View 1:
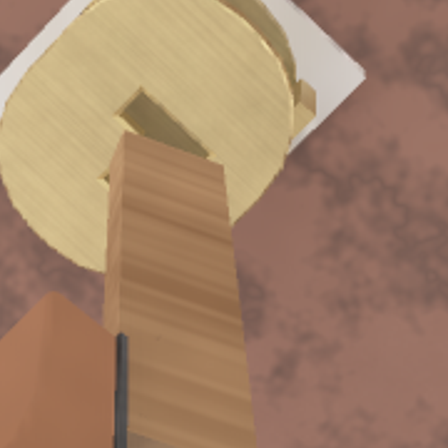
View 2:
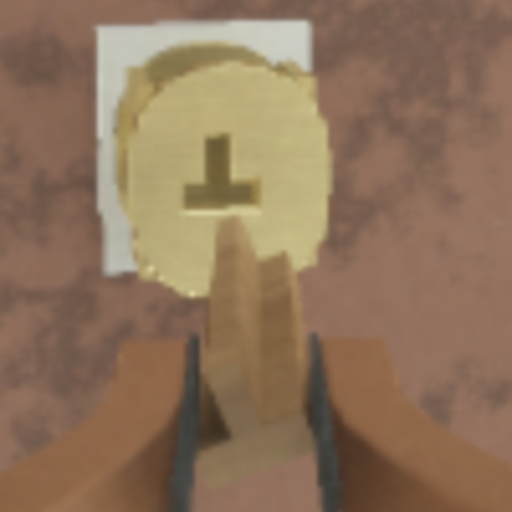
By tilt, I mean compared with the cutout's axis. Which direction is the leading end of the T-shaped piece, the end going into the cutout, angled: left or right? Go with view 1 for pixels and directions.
left
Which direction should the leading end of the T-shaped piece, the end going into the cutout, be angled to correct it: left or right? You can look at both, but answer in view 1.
right
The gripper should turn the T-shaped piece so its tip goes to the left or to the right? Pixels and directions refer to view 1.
So the tip goes to the right.
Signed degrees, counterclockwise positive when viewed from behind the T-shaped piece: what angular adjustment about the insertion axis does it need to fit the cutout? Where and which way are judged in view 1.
-21
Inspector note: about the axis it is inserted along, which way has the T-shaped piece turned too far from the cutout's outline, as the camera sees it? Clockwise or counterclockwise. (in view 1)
counterclockwise
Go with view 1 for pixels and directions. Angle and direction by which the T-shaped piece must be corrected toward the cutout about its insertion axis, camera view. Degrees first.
21° clockwise
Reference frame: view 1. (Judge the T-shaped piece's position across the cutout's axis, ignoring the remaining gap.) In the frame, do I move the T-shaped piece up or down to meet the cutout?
down
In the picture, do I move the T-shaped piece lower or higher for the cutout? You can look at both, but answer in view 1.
Move it lower in the picture.
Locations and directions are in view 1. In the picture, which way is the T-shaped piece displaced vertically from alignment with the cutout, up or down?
Up
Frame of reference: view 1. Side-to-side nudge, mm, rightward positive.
-4.3 mm
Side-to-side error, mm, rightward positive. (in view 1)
4.3 mm
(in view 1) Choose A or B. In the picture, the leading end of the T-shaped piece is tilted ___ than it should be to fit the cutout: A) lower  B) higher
B
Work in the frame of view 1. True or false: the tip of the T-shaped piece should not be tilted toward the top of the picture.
True
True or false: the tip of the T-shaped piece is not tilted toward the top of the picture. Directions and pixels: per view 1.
False
